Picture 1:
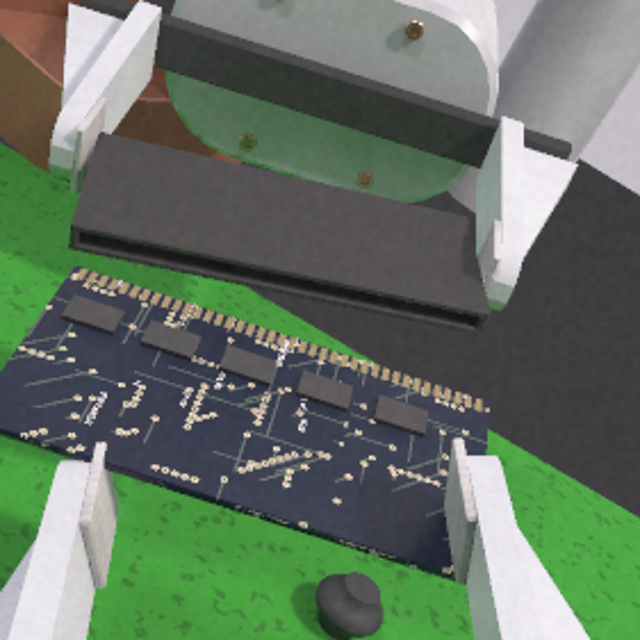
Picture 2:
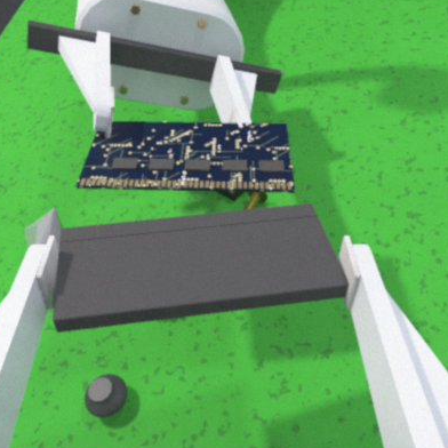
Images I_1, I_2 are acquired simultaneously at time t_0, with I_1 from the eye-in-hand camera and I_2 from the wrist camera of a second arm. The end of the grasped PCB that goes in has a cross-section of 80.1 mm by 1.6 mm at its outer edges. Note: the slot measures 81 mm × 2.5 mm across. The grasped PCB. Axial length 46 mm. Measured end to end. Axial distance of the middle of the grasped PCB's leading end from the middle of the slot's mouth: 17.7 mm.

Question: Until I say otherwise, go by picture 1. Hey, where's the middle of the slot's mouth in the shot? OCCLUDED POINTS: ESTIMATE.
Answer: [285, 282]
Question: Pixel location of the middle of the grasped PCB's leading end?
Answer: [283, 337]
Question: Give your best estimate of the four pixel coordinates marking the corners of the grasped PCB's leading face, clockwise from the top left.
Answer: [84, 267], [480, 398], [477, 404], [83, 275]
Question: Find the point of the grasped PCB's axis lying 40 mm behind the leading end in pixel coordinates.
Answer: [233, 480]
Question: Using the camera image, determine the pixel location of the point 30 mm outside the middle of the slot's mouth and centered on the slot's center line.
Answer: [284, 379]
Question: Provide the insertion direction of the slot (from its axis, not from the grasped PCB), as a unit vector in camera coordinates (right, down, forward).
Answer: [-0.01, -0.69, 0.73]
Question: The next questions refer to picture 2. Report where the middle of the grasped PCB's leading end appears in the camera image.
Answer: [184, 189]
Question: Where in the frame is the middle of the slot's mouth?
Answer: [189, 221]
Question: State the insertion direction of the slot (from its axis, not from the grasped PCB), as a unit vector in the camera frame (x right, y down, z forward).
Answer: [0.15, 0.68, -0.71]
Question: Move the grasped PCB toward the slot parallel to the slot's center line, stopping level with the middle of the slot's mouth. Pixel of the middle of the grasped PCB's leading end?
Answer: [190, 221]
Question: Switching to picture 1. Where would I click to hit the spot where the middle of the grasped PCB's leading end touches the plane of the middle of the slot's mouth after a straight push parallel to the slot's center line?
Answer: [283, 282]
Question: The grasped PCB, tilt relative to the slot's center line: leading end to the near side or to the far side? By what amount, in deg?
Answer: Far side, 3 degrees
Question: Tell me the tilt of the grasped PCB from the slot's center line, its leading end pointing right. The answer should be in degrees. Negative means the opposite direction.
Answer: 11
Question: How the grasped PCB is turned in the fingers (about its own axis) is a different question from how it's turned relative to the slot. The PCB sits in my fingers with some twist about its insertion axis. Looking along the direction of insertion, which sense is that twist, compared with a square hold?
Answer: Clockwise
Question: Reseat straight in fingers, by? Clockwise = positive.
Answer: -16°
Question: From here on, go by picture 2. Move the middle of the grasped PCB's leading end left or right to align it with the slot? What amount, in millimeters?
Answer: Left, 0.3 mm
